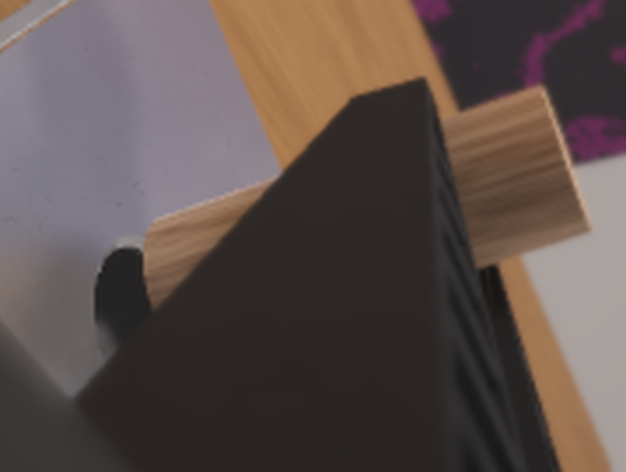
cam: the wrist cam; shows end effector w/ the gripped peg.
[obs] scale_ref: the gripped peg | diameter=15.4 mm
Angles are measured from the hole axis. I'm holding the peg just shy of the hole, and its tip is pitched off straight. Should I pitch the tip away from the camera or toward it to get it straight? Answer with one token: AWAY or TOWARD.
AWAY
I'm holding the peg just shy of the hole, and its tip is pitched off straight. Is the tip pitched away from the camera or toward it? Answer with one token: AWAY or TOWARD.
TOWARD
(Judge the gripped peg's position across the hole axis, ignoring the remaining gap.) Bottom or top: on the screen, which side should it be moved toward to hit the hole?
bottom
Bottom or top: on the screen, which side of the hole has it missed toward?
top
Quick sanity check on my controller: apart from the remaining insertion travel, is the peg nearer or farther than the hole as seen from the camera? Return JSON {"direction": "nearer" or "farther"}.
{"direction": "nearer"}
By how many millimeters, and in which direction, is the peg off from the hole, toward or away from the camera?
2.9 mm toward the camera
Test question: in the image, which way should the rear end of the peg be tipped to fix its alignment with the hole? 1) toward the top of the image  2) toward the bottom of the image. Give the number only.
2
